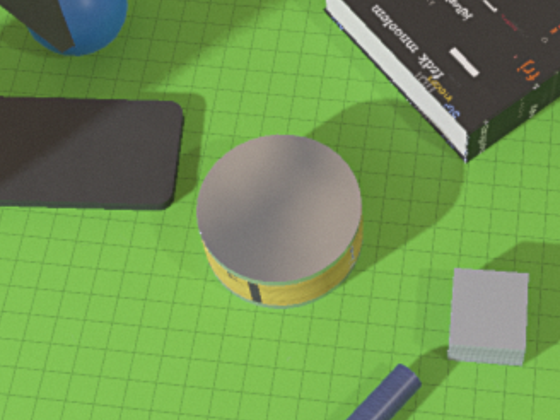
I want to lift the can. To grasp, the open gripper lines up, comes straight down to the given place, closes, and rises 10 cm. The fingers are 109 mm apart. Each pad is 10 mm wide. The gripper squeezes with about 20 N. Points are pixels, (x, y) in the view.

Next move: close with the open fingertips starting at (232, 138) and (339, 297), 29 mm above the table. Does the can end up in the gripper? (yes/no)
yes
